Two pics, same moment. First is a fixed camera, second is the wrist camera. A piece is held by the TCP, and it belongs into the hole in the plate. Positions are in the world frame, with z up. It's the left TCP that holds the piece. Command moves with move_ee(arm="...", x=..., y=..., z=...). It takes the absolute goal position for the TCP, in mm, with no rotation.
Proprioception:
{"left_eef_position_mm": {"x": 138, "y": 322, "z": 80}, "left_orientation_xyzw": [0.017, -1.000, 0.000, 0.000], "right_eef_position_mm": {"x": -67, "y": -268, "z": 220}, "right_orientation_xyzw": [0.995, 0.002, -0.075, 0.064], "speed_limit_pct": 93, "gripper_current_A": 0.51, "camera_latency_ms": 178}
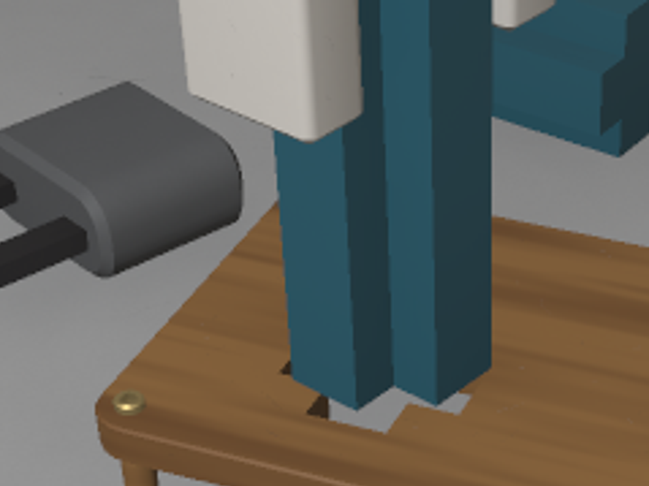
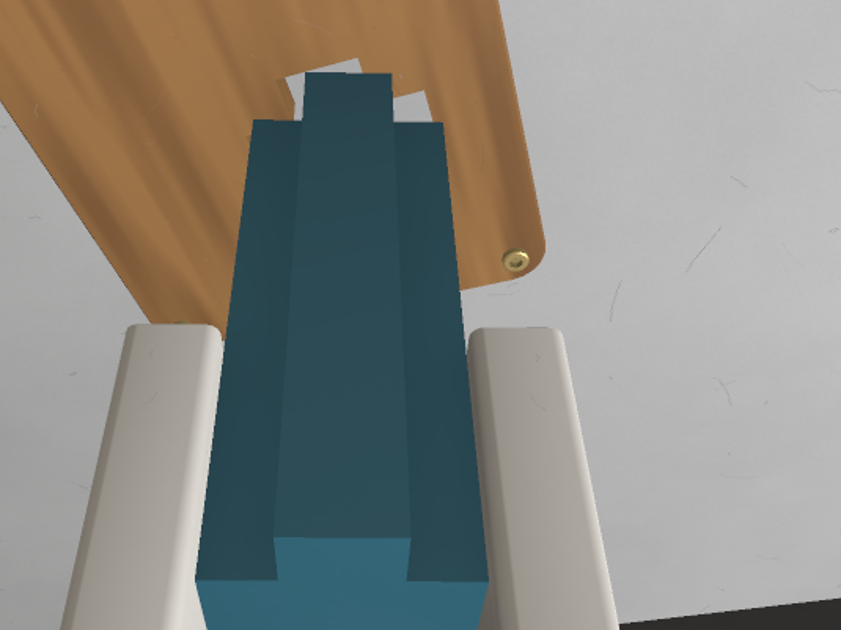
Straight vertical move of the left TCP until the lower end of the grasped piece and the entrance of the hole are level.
move_ee(arm="left", x=138, y=322, z=76)
